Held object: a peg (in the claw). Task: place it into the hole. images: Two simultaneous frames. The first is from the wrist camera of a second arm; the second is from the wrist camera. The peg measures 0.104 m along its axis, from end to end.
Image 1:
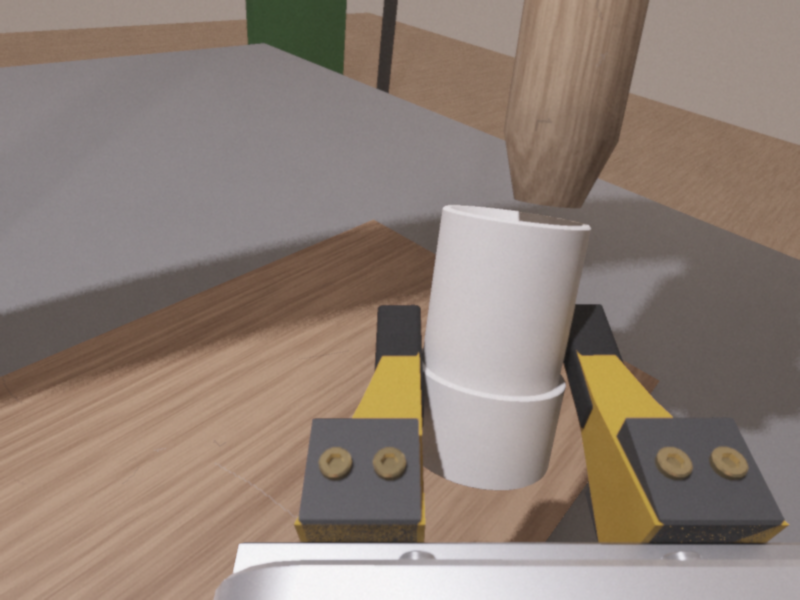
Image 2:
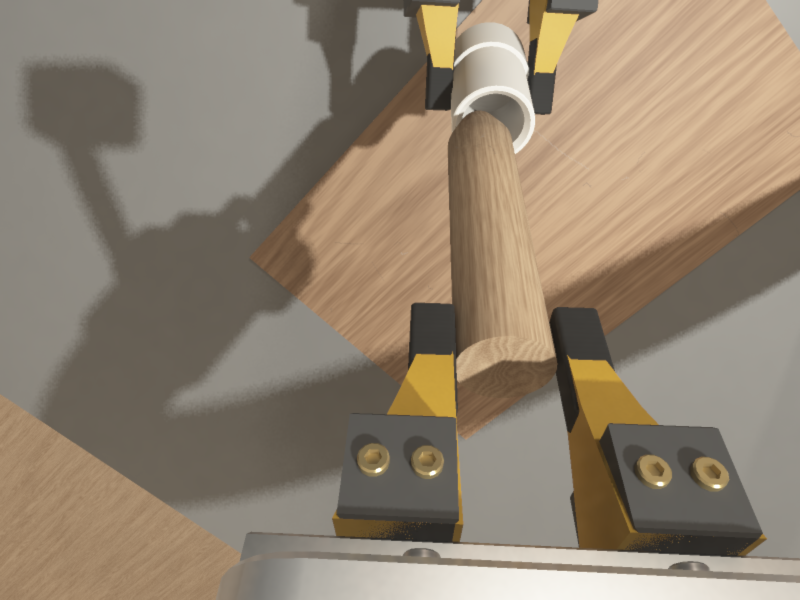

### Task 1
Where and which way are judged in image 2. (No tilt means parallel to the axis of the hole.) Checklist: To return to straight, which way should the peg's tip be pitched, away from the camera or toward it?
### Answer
The tip should be pitched 1.9° toward the camera.
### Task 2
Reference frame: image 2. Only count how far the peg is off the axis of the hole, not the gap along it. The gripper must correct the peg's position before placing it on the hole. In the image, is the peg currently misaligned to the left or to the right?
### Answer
To the left
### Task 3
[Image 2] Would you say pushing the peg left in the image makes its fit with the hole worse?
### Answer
Yes
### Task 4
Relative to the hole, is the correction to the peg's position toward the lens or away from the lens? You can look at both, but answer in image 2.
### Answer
Away from the lens
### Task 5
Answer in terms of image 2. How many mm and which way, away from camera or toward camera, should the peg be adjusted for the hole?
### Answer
2 mm away from the camera.
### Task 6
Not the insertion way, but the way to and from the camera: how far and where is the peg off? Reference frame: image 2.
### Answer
2 mm too close to the camera
